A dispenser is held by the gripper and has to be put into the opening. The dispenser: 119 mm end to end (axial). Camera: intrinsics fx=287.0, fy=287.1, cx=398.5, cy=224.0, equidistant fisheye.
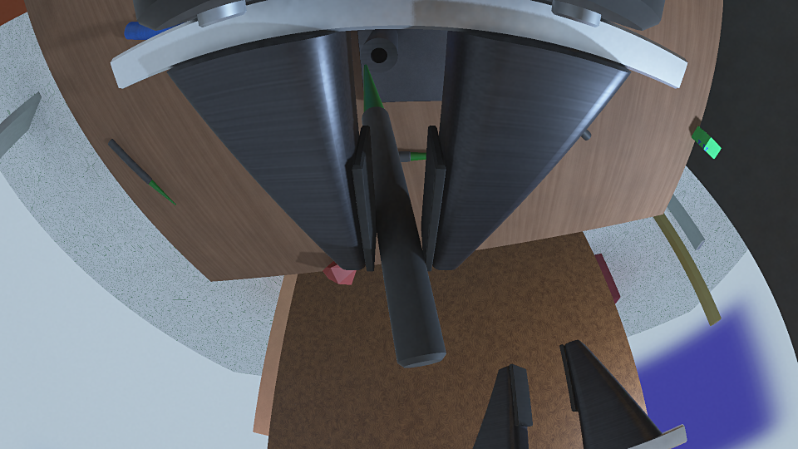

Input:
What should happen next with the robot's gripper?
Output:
Swing the dispenser's back end 9° to the left and 8° toward the top of the picture, pivoting on its tip. Shift the dispenser 0.0053 m to the right and 0.0017 m toward the top of the picture. Then guide it straight in.
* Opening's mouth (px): (378, 55)
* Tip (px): (365, 65)
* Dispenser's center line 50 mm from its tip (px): (377, 126)
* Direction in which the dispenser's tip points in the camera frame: [-0.16, -0.81, 0.57]
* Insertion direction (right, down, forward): [0.00, -0.73, 0.69]
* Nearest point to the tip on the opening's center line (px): (377, 62)
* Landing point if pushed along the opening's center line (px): (368, 59)
